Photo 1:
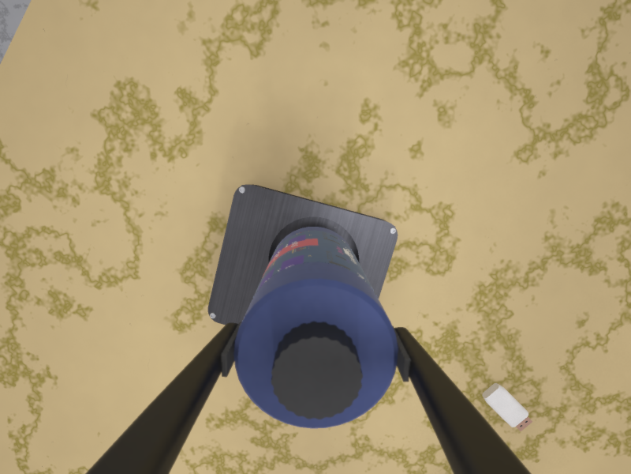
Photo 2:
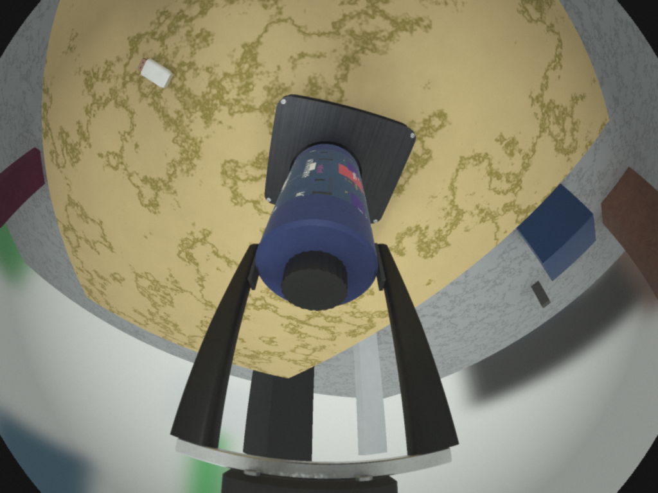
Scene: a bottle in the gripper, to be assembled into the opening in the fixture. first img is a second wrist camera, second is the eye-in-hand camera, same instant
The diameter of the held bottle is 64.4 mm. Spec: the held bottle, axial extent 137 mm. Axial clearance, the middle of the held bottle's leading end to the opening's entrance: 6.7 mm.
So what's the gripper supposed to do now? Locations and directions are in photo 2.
Tilt the bottle's tail end 2° away from the camera, pivoting on its leading end. Move the bottle 2.8 mm away from the camera. Then slide it straight in.
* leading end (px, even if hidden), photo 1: (313, 267)
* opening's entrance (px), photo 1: (313, 262)
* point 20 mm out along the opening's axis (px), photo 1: (313, 268)
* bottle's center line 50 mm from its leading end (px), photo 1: (314, 290)
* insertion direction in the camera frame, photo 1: [0.01, -0.15, 0.99]
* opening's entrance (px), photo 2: (325, 175)
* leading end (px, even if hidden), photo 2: (325, 175)
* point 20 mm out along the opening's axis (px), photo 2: (325, 184)
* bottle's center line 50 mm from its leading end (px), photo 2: (322, 201)
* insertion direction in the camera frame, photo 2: [0.00, -0.68, 0.74]
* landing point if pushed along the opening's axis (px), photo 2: (325, 172)
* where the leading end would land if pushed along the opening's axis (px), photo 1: (313, 265)
